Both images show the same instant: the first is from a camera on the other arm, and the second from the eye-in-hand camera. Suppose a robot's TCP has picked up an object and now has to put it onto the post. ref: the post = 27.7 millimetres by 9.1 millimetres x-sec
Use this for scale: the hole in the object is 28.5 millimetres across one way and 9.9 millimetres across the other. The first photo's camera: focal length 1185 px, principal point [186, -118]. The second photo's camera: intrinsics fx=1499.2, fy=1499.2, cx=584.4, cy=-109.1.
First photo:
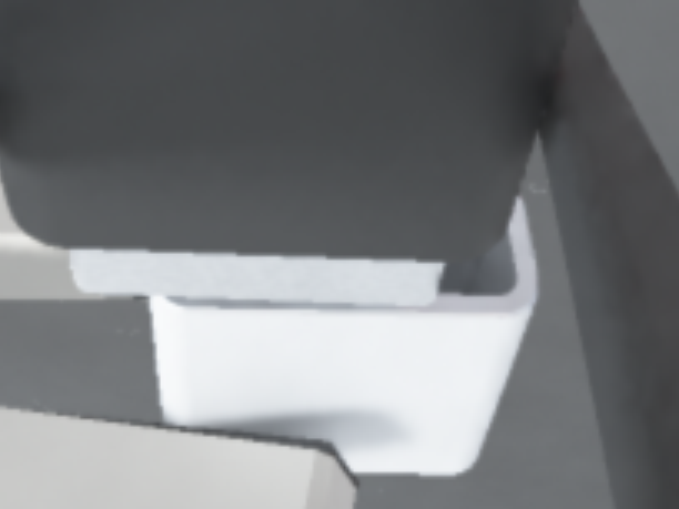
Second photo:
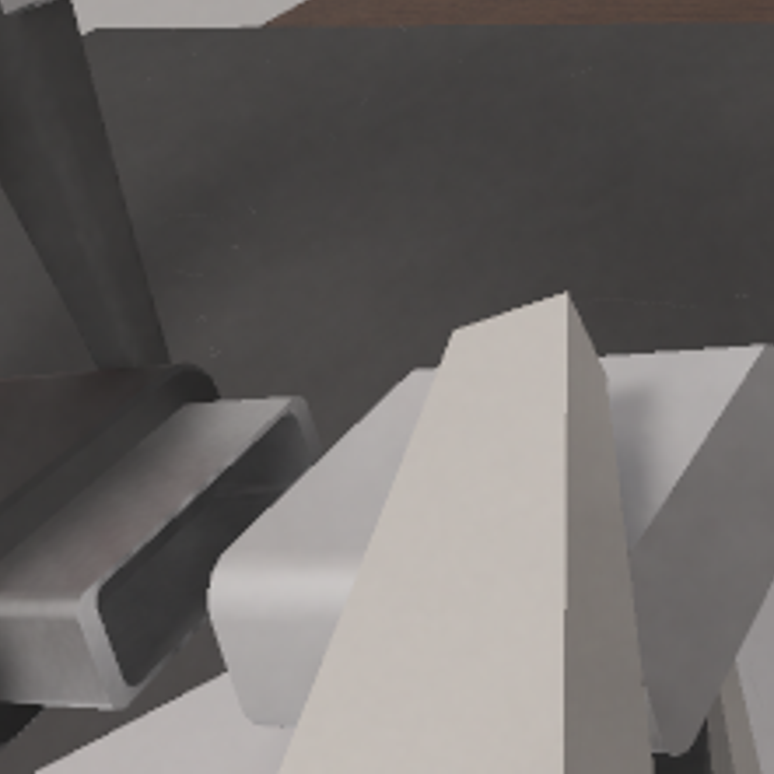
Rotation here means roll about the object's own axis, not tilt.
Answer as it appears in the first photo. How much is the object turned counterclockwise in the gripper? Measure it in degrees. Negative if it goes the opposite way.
+13
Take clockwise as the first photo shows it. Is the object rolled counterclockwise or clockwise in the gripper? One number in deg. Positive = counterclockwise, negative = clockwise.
+13
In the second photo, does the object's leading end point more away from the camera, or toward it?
Away
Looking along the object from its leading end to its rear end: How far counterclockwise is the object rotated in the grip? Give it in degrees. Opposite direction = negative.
+13
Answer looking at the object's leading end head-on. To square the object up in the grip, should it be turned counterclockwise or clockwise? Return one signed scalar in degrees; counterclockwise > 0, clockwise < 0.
-13
